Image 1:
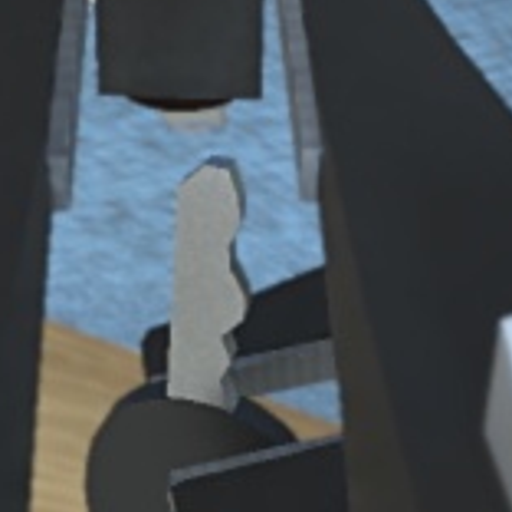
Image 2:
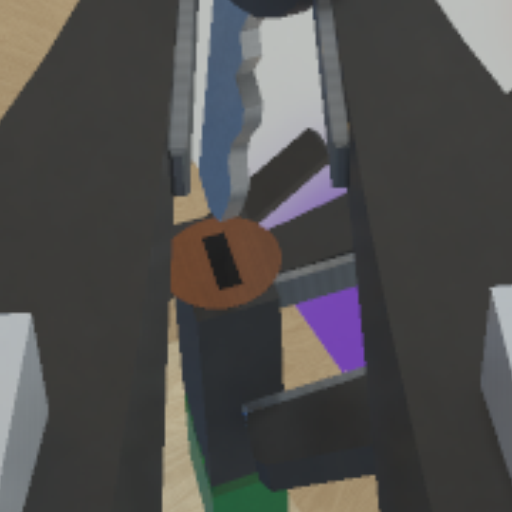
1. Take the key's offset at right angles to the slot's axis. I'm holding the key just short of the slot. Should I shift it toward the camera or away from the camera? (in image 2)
I should shift it away from the camera.
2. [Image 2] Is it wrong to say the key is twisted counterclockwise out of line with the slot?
No
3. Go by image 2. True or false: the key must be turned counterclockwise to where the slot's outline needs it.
False
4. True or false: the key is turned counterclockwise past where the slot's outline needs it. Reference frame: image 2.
True
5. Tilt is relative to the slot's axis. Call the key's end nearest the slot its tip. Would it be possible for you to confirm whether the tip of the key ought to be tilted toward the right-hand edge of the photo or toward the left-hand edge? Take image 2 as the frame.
It ought to be tilted toward the right-hand edge.
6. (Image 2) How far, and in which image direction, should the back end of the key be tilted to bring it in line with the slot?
8° to the left
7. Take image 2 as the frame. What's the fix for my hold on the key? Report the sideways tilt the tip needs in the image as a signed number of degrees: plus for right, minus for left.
8°
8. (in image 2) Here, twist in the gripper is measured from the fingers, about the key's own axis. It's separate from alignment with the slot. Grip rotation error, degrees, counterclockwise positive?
+31°
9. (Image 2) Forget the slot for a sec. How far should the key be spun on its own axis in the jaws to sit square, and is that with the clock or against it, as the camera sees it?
31 degrees with the clock
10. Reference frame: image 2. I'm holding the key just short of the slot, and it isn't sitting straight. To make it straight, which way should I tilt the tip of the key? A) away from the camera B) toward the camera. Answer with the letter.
A
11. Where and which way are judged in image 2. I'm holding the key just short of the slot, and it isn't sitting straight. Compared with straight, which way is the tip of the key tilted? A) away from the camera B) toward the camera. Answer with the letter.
B
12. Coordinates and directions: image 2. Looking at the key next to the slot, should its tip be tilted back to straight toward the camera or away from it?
Its tip should be tilted back away from the camera.
